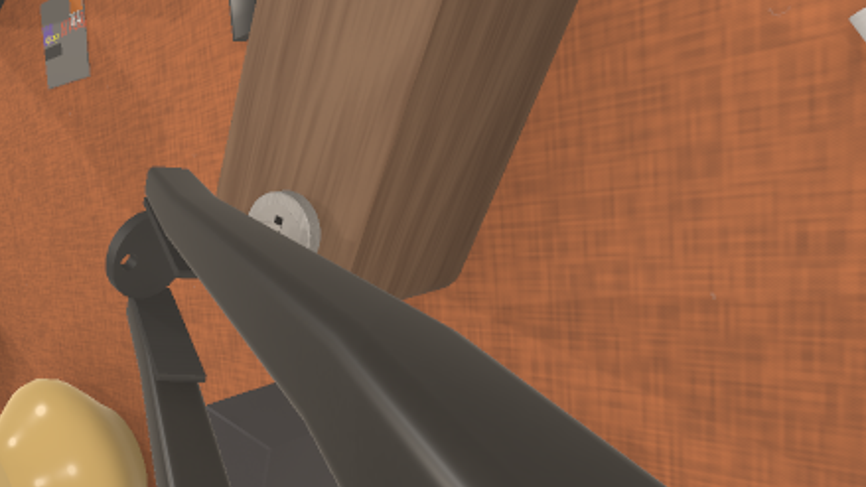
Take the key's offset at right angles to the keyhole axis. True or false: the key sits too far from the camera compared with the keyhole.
False
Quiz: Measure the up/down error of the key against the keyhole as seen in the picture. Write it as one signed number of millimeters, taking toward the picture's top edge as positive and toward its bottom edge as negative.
+1.0 mm
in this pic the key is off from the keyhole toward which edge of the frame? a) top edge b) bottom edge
a
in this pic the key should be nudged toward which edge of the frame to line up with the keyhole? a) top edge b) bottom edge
b
